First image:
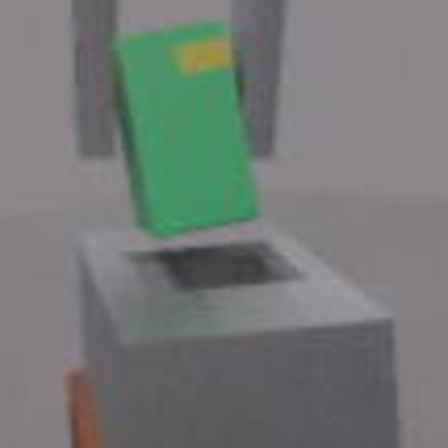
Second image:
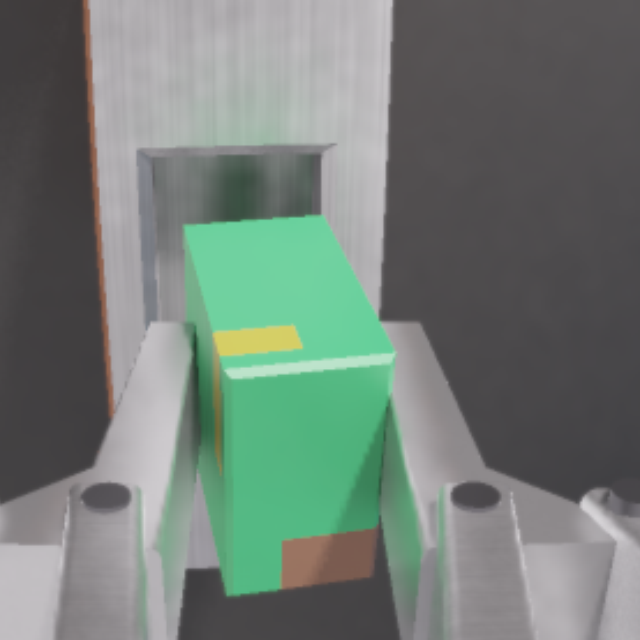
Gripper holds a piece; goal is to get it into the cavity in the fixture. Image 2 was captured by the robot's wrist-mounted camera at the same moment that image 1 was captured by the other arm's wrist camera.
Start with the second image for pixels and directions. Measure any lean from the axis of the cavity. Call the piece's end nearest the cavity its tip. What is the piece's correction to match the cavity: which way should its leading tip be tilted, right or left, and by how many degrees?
Right, 6 degrees
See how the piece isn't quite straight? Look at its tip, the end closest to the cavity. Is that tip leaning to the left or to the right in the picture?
Left
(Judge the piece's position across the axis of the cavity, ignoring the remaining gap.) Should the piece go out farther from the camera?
No
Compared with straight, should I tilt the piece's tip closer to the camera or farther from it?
Farther from the camera.
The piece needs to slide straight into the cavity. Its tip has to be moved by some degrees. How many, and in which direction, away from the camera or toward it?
6 degrees, away from the camera.
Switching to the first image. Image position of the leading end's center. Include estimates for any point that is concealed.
(196, 225)
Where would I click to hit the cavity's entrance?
(209, 265)
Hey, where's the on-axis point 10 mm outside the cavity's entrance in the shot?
(206, 211)
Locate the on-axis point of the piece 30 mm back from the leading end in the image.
(166, 66)
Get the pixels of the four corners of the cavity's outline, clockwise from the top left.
(133, 254), (256, 243), (295, 278), (154, 291)
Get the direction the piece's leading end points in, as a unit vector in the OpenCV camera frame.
[0.19, 0.98, -0.05]
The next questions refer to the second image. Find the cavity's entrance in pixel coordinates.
(238, 287)
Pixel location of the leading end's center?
(252, 326)
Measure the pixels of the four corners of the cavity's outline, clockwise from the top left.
(150, 161), (323, 157), (317, 401), (162, 406)
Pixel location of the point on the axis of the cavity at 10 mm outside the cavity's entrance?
(242, 317)
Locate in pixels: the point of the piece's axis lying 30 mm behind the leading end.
(296, 456)
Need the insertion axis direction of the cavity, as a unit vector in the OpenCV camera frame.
[-0.08, -0.46, 0.89]
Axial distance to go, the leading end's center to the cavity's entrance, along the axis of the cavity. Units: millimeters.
7 mm
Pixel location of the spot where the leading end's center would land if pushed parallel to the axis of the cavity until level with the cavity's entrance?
(249, 304)
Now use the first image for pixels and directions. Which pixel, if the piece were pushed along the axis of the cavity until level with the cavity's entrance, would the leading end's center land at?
(198, 264)
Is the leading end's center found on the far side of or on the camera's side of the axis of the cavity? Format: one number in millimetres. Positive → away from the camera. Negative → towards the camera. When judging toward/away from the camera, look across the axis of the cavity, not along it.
3
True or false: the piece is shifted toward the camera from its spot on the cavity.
False
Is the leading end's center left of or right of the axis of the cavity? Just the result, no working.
left
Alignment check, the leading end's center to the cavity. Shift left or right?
right
